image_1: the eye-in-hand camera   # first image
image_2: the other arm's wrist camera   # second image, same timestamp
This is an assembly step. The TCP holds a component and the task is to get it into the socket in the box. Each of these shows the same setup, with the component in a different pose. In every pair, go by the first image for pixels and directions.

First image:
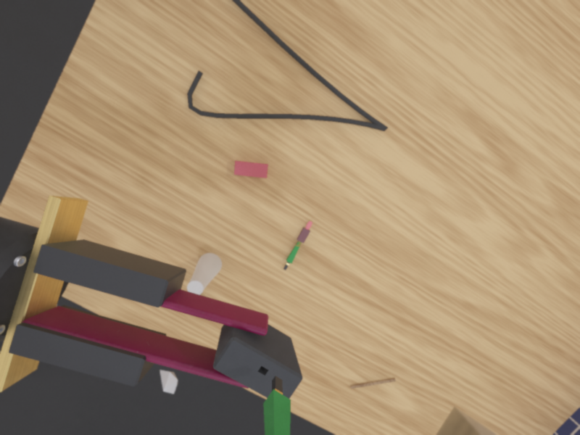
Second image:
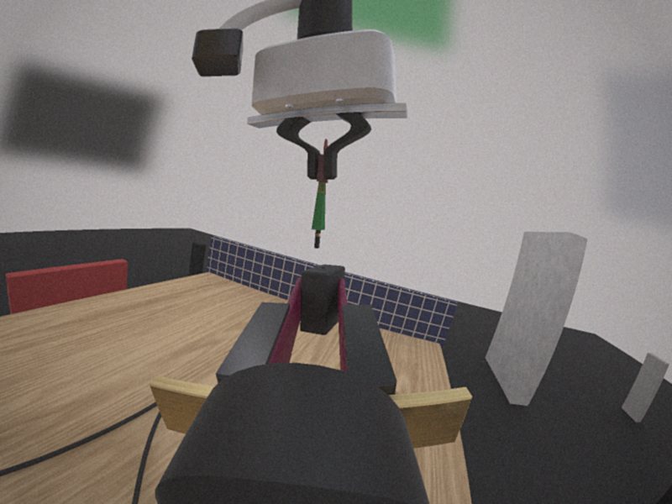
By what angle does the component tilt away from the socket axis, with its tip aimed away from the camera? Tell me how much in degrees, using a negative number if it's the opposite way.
0
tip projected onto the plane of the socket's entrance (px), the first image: (274,363)

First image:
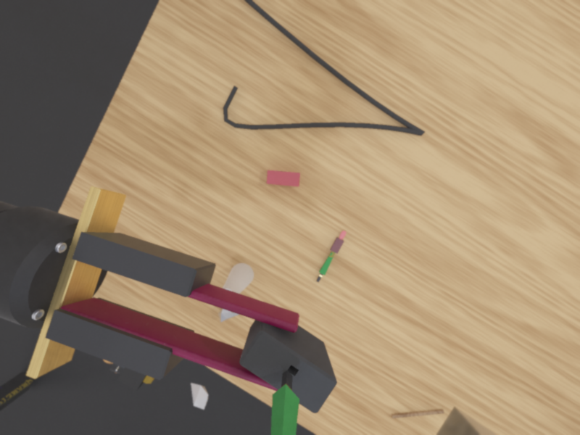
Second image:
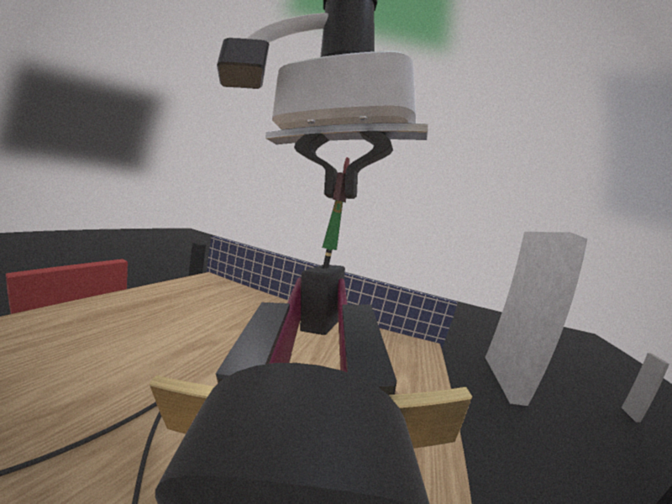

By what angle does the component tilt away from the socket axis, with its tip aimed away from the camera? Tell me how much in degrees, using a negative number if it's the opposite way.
-8
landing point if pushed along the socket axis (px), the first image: (287,373)
